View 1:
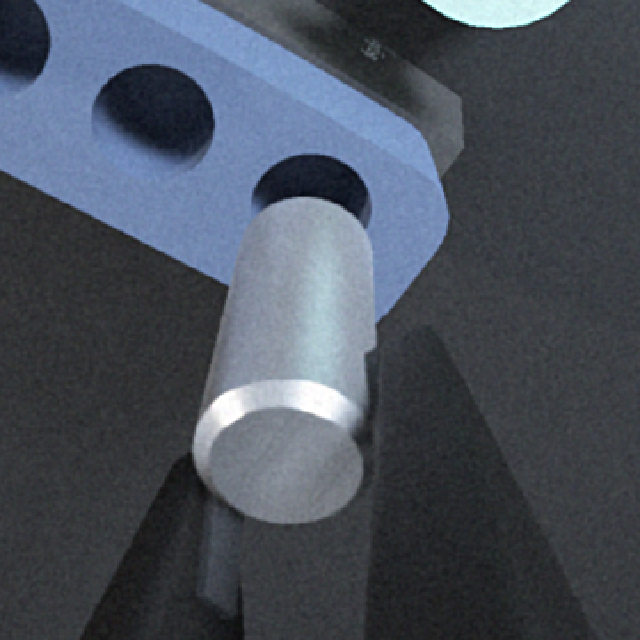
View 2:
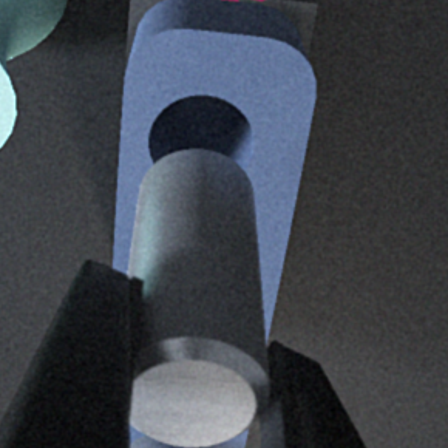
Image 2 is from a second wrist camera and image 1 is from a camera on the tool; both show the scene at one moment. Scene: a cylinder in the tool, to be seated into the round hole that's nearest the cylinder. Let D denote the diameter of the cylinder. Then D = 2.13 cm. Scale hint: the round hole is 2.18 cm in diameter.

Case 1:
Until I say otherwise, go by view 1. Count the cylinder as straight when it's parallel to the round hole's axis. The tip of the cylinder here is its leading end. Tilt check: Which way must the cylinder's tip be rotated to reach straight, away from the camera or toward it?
The tip must be rotated 2° toward the camera.

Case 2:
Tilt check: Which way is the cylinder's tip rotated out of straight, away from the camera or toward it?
The tip is rotated 2° away from the camera.

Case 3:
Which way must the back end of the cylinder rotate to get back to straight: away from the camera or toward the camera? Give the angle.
Away from the camera, 2°

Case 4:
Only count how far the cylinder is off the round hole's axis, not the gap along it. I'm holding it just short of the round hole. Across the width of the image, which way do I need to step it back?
To the right.

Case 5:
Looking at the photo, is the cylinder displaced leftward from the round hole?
Yes

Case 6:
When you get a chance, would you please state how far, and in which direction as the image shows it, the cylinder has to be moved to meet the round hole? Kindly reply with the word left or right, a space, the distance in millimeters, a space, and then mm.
right 0.9 mm

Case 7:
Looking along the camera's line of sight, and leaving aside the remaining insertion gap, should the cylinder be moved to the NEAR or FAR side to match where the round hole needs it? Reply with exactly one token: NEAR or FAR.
FAR

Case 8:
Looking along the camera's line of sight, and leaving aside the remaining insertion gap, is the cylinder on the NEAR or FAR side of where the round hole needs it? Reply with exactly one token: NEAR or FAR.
NEAR

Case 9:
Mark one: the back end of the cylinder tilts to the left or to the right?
left

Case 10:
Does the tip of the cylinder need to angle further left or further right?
Further left
